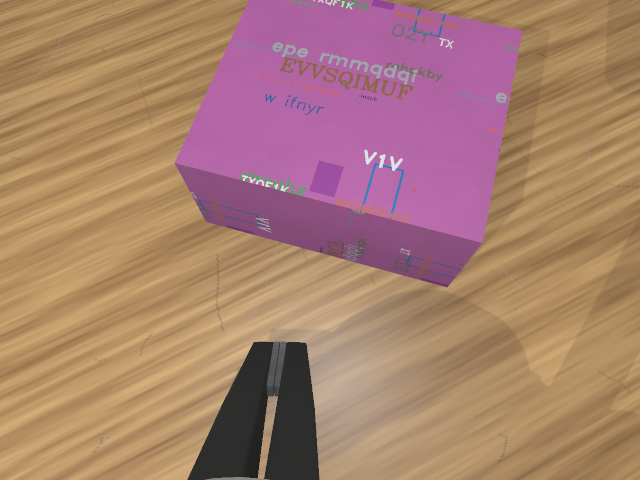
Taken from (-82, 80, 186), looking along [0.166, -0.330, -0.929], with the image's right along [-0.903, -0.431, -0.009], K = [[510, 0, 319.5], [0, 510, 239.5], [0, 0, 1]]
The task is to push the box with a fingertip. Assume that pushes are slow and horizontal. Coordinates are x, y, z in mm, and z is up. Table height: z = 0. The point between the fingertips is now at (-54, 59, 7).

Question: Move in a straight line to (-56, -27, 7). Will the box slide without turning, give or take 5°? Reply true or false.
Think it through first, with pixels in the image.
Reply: The push goes from (280, 346) to (380, 154).
In the image, it goes mostly up.
The center of mass is at (354, 132). Projected to the push's height, it's at (352, 154).
The push's line passes right of the center of mass.
Pushing up, right of the center of mass, turns it counterclockwise.
Answer: false

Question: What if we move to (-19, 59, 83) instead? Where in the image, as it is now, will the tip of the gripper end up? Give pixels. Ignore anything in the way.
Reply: (108, 216)

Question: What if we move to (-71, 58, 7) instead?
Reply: (323, 365)
